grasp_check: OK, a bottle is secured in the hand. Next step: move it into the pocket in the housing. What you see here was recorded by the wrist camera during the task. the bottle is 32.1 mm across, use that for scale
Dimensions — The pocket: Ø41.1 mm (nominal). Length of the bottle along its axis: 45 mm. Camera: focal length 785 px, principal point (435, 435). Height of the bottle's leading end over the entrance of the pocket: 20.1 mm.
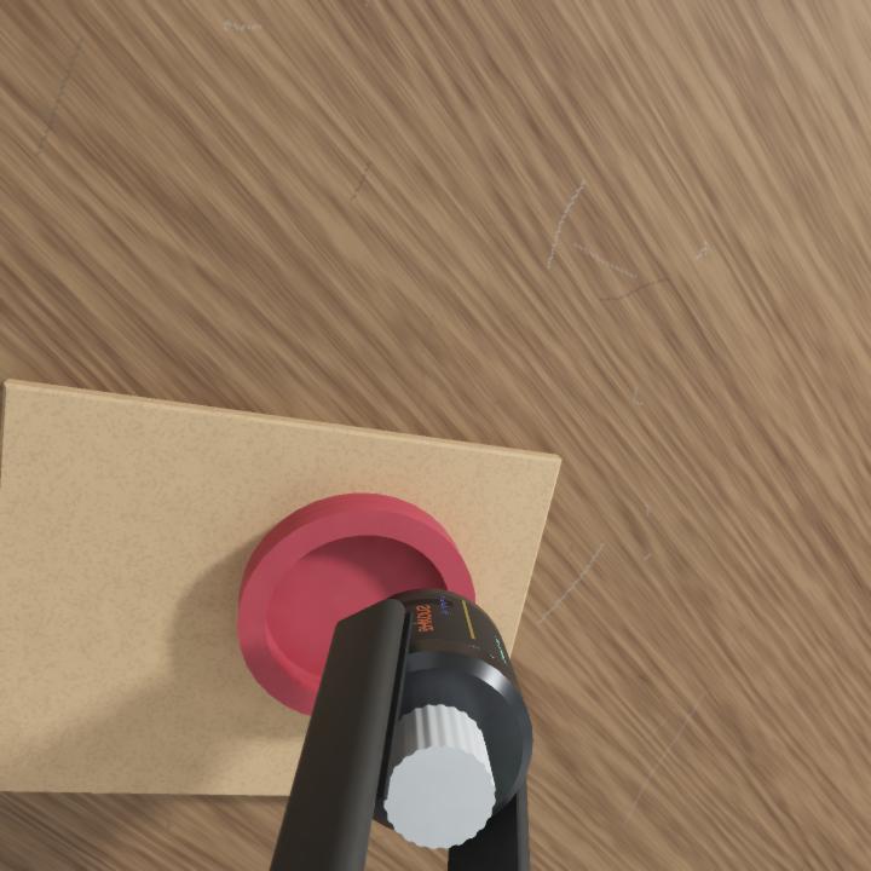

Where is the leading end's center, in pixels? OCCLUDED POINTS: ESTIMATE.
(425, 661)

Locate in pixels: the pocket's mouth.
(360, 620)

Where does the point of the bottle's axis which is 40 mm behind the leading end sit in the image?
(437, 777)

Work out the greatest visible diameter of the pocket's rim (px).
187 px

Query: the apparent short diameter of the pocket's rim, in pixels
160 px

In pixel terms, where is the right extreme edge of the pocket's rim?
(448, 592)

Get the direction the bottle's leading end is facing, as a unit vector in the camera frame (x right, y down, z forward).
[-0.06, -0.14, 0.99]

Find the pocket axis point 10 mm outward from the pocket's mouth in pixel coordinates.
(366, 645)

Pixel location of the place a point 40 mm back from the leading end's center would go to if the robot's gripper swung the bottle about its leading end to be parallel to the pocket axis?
(476, 812)

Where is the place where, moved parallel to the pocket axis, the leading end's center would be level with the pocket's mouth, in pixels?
(407, 610)

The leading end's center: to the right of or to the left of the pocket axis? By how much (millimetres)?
Right, 10.6 mm

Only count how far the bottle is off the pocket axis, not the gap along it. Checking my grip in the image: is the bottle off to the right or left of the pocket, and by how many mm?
Right, 10.6 mm

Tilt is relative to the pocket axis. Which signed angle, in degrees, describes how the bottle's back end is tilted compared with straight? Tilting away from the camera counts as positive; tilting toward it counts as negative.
-11.5°

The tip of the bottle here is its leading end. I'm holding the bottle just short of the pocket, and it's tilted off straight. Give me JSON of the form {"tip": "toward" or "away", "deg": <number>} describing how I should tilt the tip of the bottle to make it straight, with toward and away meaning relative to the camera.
{"tip": "toward", "deg": 11.5}

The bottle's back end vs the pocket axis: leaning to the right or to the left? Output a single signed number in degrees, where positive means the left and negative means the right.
6.0
